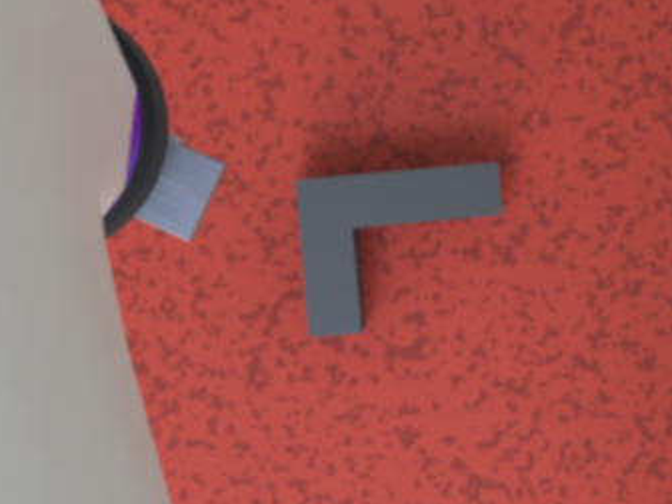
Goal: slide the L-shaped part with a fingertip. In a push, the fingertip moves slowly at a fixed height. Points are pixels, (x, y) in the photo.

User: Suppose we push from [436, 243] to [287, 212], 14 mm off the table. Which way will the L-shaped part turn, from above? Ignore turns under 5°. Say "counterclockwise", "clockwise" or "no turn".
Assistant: clockwise
